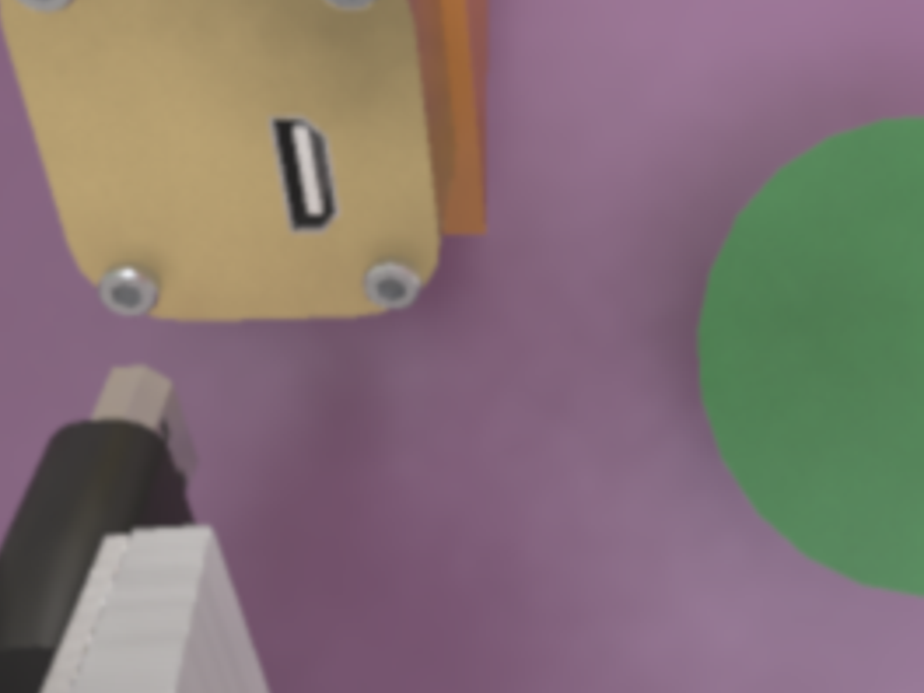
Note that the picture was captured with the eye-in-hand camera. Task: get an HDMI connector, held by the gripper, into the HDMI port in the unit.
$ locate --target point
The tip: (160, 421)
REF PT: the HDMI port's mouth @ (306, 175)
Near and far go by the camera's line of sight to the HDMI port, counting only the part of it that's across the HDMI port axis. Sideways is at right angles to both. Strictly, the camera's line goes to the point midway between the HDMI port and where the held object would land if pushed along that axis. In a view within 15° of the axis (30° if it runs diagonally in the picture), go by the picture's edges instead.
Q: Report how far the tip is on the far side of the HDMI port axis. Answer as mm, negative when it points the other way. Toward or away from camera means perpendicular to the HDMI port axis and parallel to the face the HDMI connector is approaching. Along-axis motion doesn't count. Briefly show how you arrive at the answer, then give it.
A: Tip at (160, 421), HDMI port at (306, 175)
Gap along the axis ≈ 30.7 mm
Pushed straight in, it lands at (241, 215)
Its miss has a component of 57.1 px farther from the camera
Scale that way ≈ 7.4 px/mm
Offset = 57.1 / 7.4 = 7.7 mm
So: 7.7

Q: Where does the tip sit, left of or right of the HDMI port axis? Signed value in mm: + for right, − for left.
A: -4.8
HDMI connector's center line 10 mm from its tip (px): (128, 509)
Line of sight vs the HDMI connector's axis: 47°
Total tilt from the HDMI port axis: 1°
